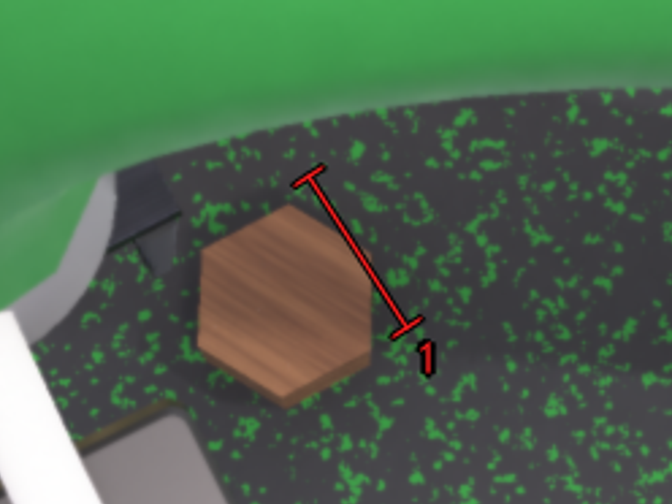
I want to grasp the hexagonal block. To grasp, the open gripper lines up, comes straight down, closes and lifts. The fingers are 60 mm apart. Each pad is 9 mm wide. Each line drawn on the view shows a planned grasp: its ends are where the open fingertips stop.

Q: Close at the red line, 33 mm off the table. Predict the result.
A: The fingers miss it, and close on air.
